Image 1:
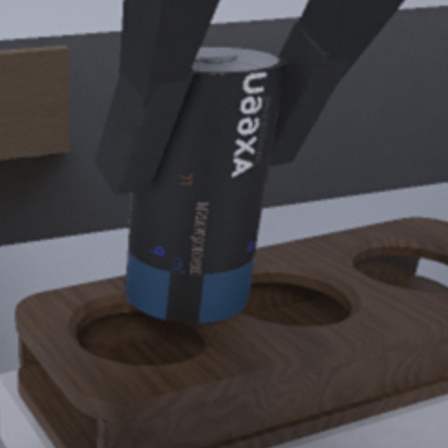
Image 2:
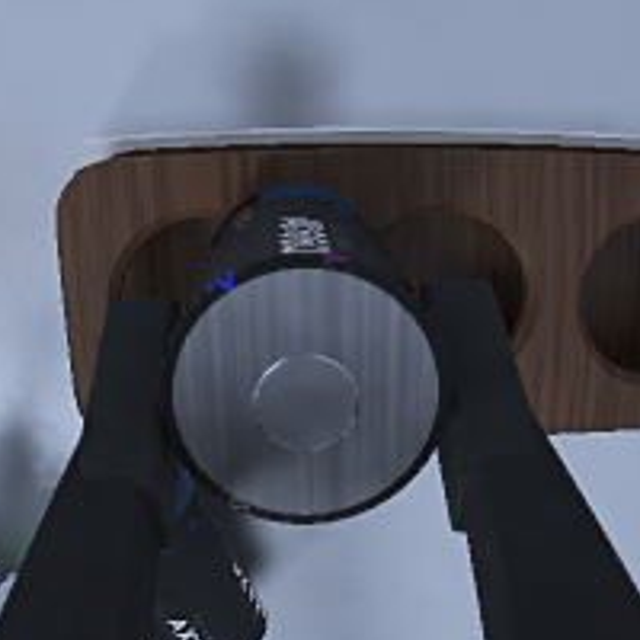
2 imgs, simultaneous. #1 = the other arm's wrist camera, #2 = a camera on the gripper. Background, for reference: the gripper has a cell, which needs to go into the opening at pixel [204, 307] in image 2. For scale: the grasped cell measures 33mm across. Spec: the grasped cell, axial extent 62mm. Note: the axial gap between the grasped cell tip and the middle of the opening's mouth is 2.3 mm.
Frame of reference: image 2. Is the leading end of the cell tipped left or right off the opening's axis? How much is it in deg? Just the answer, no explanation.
Left, 0.3°

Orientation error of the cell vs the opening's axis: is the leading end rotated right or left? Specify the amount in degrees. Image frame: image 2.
Left, 0.3°

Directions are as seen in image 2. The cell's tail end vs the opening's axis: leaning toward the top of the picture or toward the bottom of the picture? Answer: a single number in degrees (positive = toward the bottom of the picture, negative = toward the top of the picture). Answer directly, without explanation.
-0.1

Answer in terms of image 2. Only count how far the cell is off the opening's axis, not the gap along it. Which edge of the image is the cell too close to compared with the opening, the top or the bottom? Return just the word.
top

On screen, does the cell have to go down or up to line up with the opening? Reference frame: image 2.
Down
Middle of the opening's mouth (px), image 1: (141, 326)
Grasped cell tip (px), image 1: (185, 294)
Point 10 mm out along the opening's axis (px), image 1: (143, 292)
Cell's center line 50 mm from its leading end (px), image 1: (206, 107)
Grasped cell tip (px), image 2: (295, 272)
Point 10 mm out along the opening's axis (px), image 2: (199, 322)
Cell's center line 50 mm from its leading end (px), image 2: (303, 365)
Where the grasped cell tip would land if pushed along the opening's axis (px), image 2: (295, 269)
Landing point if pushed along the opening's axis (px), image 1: (184, 302)

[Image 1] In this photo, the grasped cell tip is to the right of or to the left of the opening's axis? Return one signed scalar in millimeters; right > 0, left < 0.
10.9

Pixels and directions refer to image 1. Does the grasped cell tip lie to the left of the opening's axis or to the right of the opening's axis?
Right
